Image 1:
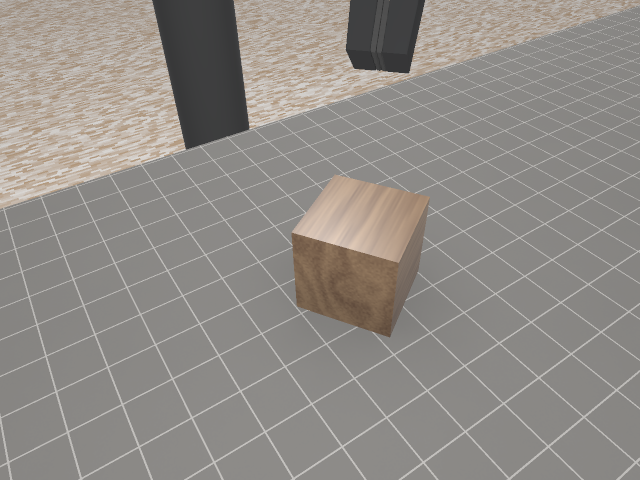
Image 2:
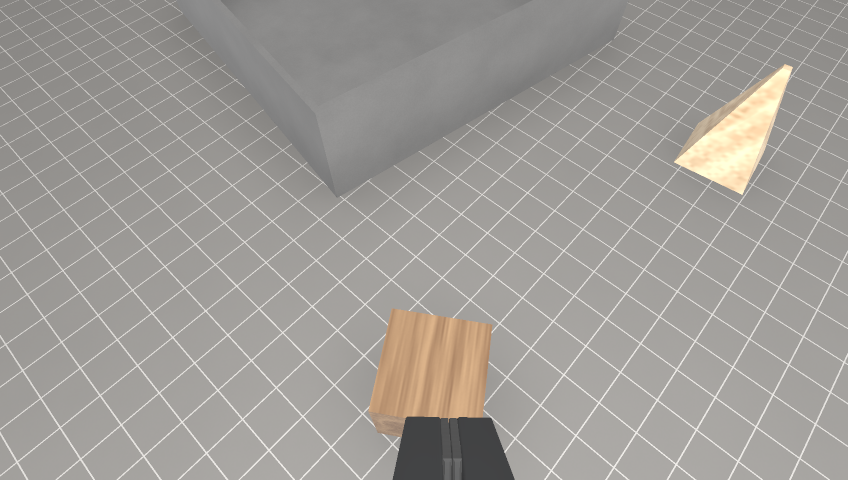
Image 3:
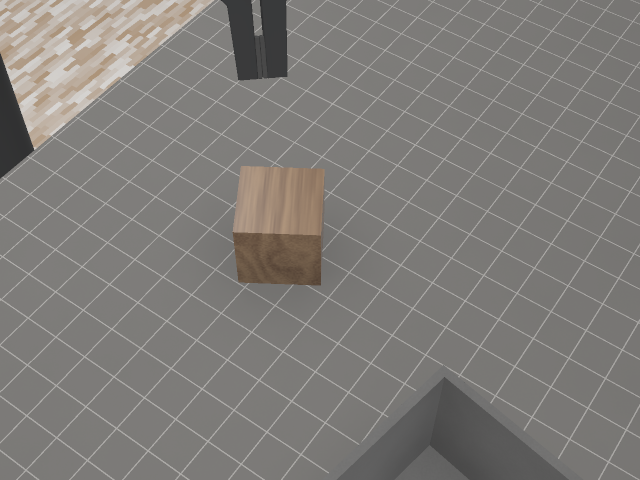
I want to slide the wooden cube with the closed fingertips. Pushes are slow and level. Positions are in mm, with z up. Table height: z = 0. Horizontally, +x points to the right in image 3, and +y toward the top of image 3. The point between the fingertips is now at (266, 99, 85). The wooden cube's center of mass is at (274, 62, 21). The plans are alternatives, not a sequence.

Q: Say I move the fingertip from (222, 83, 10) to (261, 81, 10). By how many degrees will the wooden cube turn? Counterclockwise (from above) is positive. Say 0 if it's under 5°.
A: -23

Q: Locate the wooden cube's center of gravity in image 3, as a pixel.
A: (281, 226)

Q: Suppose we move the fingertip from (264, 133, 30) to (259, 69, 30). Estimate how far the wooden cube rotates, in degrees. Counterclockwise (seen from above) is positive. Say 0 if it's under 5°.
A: 23

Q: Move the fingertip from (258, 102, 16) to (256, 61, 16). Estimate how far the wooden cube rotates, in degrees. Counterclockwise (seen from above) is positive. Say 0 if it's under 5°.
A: 38
